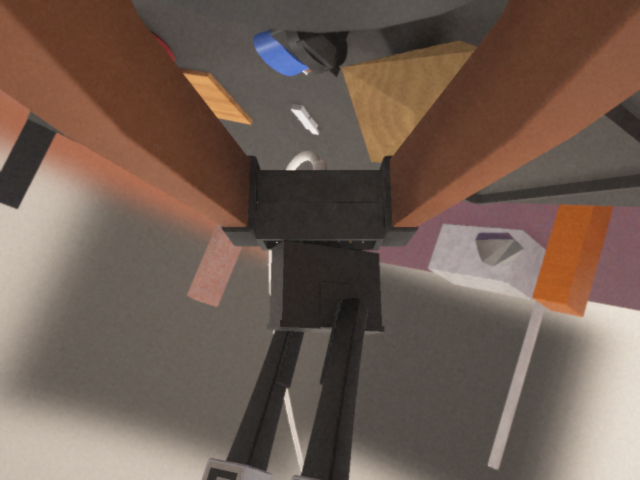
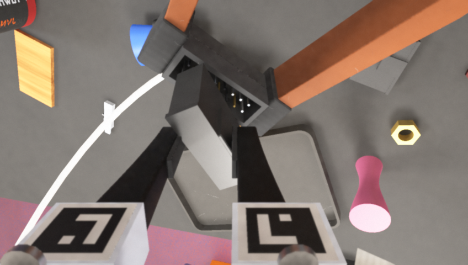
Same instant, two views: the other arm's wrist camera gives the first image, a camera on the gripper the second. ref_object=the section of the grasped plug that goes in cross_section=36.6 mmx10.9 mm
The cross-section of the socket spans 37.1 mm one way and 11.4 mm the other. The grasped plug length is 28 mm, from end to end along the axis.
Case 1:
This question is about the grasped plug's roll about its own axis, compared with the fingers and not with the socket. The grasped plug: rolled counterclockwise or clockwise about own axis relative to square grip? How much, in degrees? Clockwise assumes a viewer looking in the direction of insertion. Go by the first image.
24 degrees counterclockwise
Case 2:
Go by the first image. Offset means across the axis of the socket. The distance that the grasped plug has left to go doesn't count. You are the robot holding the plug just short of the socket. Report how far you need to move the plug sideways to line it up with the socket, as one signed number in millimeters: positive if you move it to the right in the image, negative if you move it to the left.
-2.2 mm
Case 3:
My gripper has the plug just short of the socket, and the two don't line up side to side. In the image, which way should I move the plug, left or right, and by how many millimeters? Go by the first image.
Left, 2.2 mm
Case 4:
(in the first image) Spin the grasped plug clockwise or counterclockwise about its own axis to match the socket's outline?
Counterclockwise
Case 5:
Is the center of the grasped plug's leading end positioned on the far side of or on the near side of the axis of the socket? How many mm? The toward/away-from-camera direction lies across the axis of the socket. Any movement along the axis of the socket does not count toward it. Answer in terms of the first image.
5.7 mm to the far side
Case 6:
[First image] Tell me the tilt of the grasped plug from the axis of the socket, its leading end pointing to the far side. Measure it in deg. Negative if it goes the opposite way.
+2
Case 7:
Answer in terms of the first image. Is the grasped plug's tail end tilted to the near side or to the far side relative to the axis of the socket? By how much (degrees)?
2 degrees to the near side
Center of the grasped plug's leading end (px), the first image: (326, 250)
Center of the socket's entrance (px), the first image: (319, 244)
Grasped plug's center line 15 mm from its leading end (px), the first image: (326, 292)
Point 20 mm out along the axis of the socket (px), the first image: (319, 304)
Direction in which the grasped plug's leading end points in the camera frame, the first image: [0.00, -0.96, 0.29]
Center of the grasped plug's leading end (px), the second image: (212, 104)
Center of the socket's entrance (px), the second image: (216, 91)
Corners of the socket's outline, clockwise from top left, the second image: (184, 54), (261, 106), (243, 123), (168, 76)
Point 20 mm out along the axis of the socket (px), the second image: (214, 125)
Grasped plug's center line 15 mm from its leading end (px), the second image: (211, 128)
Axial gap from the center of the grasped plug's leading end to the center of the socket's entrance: 0.5 mm
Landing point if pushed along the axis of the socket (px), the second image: (212, 104)
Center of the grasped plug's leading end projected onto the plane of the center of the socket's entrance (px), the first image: (326, 248)
